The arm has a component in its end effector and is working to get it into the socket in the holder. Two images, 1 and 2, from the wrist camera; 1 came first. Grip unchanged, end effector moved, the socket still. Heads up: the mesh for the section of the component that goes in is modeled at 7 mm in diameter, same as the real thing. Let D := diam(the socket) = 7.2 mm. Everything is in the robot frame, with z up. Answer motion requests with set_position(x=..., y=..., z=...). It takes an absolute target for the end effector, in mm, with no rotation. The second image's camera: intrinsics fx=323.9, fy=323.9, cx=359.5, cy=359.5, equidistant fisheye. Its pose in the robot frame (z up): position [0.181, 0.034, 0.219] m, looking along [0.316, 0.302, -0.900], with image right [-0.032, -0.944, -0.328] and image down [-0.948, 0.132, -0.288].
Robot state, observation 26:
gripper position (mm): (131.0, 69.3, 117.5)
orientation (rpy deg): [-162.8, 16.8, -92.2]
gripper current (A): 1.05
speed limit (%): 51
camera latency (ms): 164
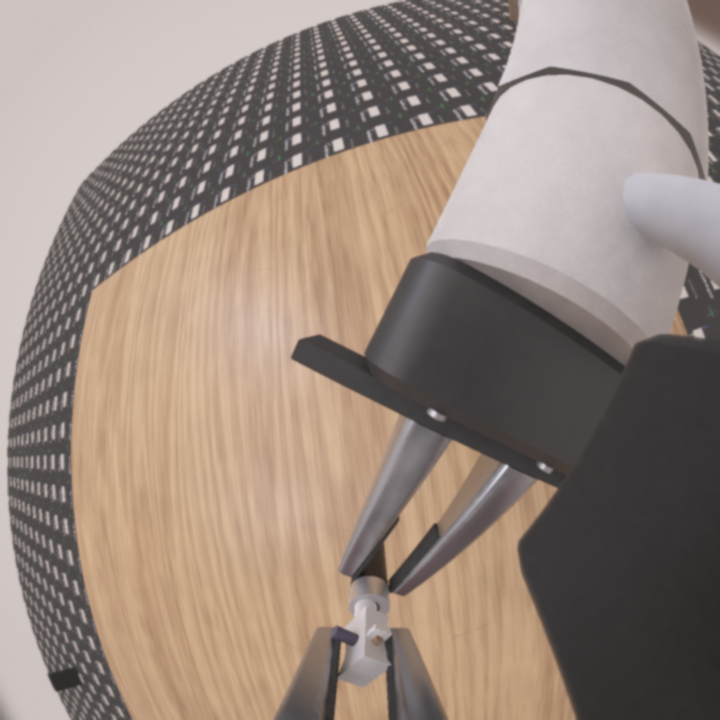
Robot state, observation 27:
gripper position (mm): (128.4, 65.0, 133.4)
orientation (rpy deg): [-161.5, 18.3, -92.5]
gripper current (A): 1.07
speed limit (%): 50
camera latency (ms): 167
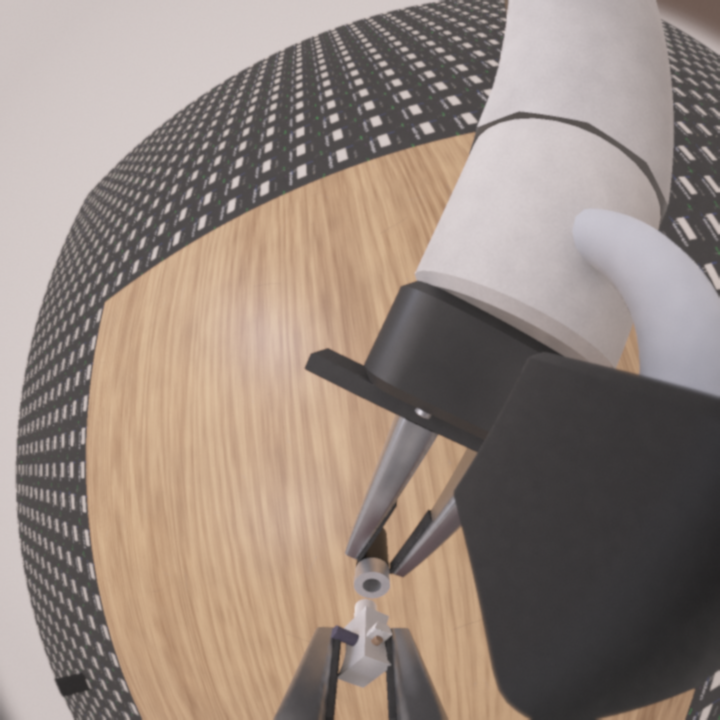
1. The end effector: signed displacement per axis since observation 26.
(-2.6, -4.3, 15.9)
